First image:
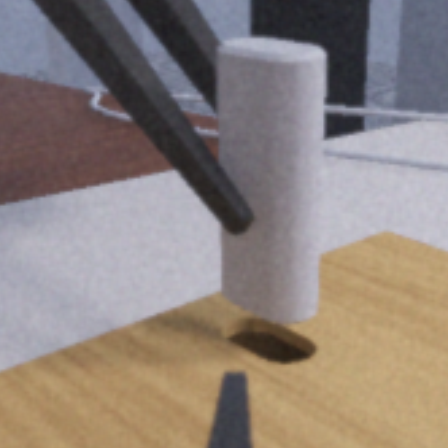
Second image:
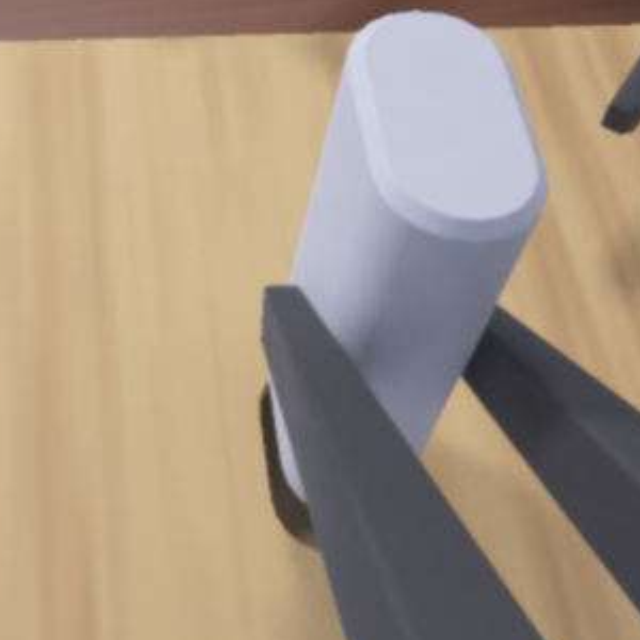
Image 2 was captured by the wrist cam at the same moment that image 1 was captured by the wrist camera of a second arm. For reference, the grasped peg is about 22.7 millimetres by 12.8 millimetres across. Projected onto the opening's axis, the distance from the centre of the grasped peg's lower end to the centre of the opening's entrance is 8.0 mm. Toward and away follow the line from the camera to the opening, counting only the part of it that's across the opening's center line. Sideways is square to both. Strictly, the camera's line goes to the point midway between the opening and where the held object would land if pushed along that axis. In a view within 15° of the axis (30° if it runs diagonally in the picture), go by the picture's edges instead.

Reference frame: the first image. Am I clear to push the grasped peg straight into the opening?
Yes. It's lined up and straight, so guide it straight in.
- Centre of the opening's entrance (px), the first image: (268, 339)
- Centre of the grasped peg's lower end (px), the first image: (268, 304)
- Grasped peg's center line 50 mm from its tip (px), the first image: (269, 54)
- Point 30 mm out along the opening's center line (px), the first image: (268, 202)
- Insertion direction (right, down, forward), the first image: [0.02, 0.91, 0.41]
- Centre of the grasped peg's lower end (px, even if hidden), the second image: (333, 422)
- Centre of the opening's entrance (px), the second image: (323, 454)
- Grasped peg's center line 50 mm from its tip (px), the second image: (442, 122)
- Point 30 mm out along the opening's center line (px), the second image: (373, 314)
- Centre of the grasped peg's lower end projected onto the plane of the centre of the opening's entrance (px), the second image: (322, 454)
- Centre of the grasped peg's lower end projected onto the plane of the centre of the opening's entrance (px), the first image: (268, 338)
